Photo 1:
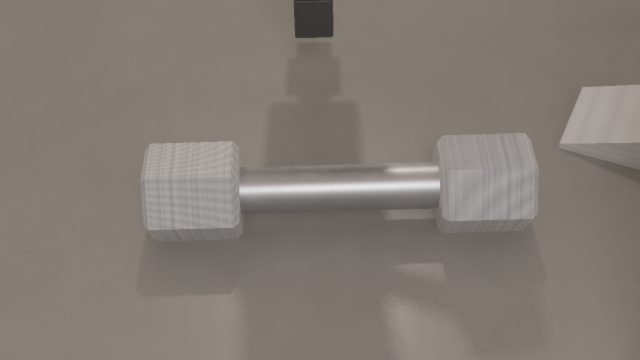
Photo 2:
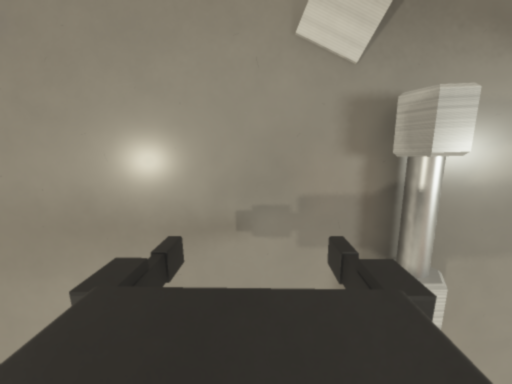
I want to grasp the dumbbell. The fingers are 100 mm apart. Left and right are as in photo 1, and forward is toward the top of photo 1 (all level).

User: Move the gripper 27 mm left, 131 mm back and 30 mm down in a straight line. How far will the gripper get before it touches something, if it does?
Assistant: All the way
